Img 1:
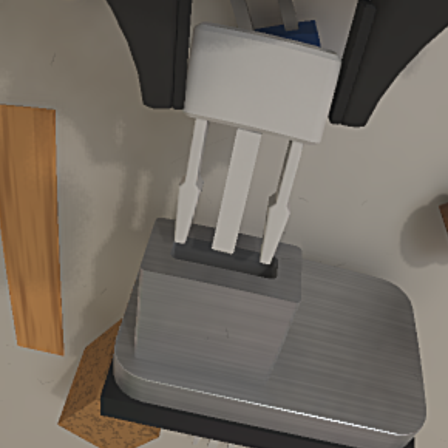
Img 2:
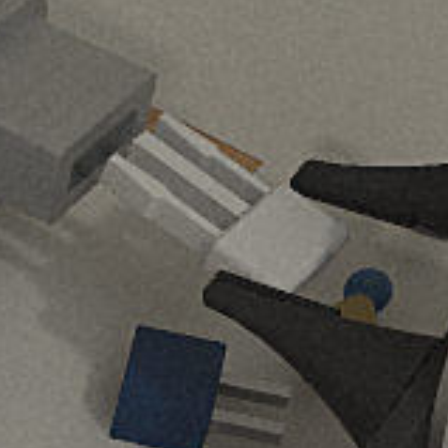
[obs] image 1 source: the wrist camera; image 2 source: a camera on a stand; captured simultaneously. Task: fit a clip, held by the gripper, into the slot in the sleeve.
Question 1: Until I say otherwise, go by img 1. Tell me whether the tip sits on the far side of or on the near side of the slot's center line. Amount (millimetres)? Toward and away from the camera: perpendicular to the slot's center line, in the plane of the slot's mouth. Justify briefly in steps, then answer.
Img 1: tip at (223, 245), slot at (225, 256)
Img 2: tip at (132, 146), slot at (102, 149)
Let g be the gap along the axis, d the offset away from img 1's camera, and s the offset to the right in img 1
s ≈ -1.0 mm
In img 1 it looks 2.4 mm out along the axis: 0.77 g + 0.64 d = 2.4
In img 2 it looks -3.3 mm across the axis (down is positive): 0.77 d + 0.64 s = -3.3
Solving: g = 6.0 mm, d = -3.5 mm
So: near side, 3.5 mm
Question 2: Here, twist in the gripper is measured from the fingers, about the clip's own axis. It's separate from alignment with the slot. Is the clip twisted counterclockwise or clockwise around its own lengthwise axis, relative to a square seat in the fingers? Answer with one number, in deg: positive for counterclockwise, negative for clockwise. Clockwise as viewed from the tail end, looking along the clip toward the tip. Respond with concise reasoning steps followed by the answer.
Across its tip, its midline runs from (176, 234) to (270, 257)
Square in the fingers, that would run from (176, 238) to (269, 252)
So it's rolled about 11° clockwise
So: -11
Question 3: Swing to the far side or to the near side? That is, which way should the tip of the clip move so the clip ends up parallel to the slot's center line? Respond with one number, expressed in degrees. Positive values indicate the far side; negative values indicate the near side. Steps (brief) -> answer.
If it were straight, the clip would be seen about 51° from end-on
It's seen about 63° from end-on
Its tail end leans 63 - 51 = 12° to the far side, so its tip points to the near side
So: +12
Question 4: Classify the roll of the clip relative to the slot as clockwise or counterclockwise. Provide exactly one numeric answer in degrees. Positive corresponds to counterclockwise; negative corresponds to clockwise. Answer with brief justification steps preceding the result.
Across its tip, its midline runs from (176, 234) to (270, 257)
Matched to the slot, that would run from (176, 235) to (270, 256)
So it's rolled about 2° clockwise
So: -2
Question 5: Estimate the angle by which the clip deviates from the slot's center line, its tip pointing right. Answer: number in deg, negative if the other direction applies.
-1
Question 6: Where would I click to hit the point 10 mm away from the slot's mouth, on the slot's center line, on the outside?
(232, 223)
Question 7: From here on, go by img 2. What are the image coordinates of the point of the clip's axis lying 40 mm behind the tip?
(283, 256)
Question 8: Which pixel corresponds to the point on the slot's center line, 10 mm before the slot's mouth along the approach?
(142, 169)
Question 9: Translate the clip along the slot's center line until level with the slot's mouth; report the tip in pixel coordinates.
(108, 134)
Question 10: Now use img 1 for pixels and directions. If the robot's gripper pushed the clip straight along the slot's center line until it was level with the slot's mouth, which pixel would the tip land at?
(219, 265)
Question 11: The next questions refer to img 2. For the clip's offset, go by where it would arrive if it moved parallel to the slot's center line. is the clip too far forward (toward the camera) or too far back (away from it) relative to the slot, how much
too far forward, 1.5 mm
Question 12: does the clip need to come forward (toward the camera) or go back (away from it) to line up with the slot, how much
back, 1.5 mm
